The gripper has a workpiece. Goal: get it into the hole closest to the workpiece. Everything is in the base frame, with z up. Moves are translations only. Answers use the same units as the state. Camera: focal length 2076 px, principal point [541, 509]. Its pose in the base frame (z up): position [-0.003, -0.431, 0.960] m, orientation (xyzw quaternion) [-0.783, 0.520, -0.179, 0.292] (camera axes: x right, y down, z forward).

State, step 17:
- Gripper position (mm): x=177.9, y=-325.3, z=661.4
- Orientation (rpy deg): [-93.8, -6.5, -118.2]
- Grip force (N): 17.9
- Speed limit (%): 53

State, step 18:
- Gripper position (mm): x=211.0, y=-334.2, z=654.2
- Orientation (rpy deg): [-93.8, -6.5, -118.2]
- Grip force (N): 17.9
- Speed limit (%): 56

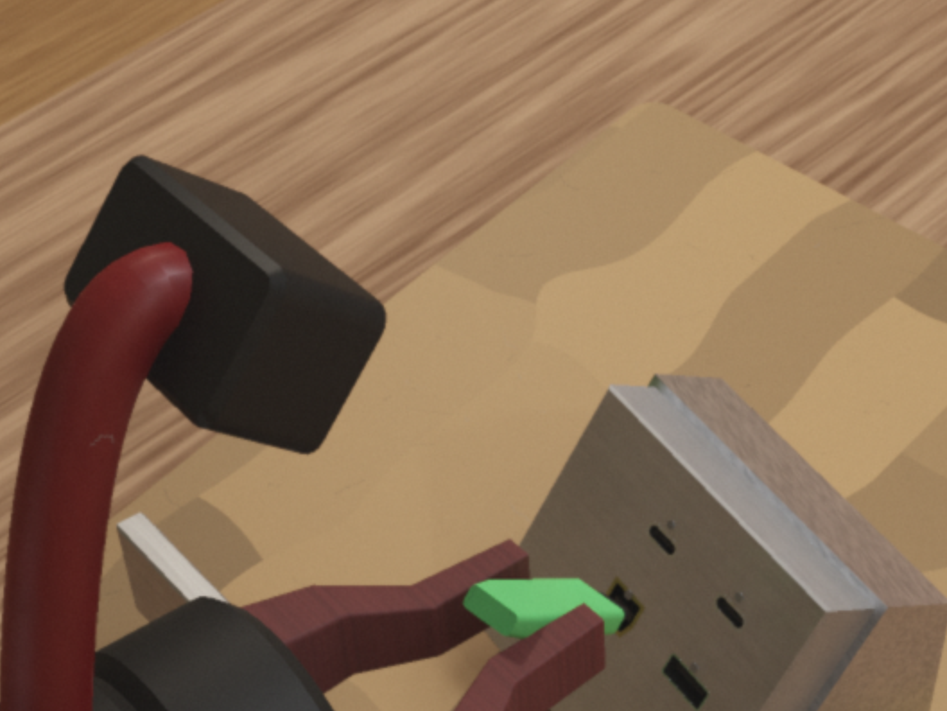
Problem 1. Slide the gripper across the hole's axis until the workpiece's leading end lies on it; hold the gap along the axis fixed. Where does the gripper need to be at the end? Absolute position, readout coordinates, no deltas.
x=208.8, y=-338.5, z=654.9
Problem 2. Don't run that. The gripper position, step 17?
x=177.9, y=-325.3, z=661.4
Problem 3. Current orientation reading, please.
[-93.8, -6.5, -118.2]
